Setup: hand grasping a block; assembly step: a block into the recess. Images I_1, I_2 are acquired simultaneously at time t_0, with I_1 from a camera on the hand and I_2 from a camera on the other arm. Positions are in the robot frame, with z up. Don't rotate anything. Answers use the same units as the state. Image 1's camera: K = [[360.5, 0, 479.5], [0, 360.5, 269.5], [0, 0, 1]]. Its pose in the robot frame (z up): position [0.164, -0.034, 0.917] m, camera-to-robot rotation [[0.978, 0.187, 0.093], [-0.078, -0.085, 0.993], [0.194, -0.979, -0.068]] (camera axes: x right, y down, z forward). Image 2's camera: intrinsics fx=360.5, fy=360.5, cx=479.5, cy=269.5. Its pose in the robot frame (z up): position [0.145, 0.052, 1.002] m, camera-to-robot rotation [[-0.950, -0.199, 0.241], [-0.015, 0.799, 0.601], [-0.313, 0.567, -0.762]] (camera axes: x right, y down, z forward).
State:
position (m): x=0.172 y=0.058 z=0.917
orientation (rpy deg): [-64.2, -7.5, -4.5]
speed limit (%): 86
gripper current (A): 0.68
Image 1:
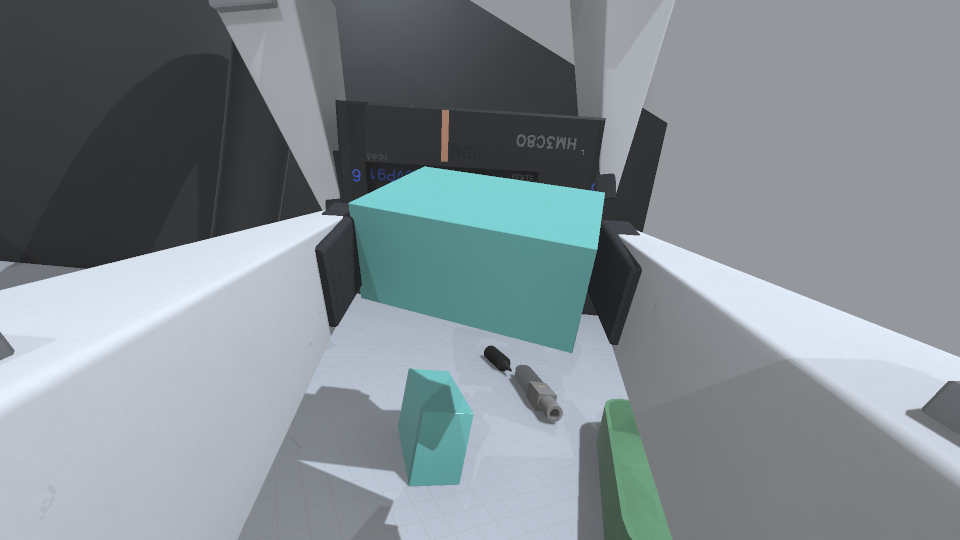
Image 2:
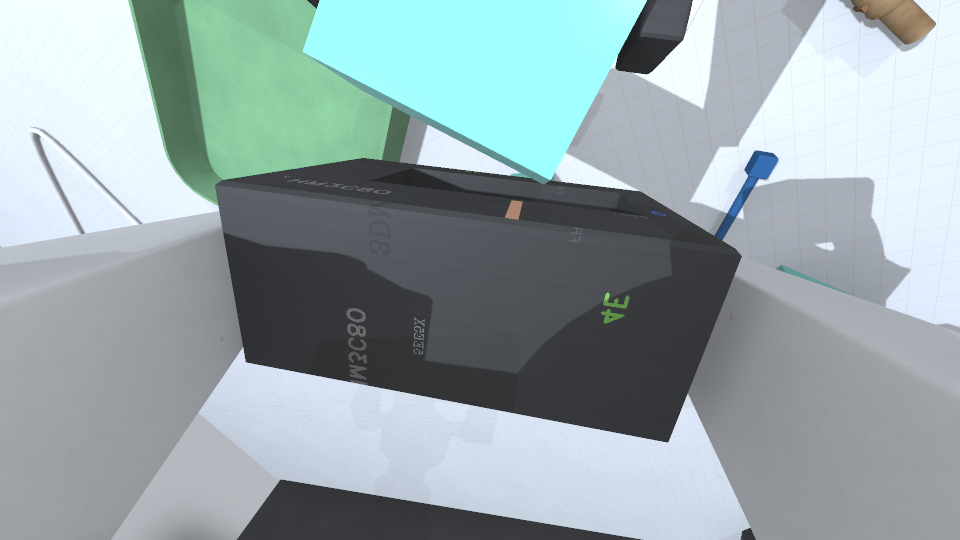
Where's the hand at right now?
x=0.172 y=0.058 z=0.917
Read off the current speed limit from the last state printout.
86%
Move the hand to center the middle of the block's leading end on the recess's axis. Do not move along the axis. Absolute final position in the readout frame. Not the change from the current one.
x=0.155 y=0.059 z=0.915
